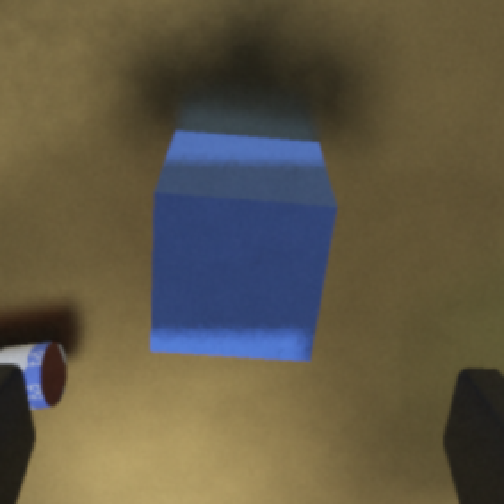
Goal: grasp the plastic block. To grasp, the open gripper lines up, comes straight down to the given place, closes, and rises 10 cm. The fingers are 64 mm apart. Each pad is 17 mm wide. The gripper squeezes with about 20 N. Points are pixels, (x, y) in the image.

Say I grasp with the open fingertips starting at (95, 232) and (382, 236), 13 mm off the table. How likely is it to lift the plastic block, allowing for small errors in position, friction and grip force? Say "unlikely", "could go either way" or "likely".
likely
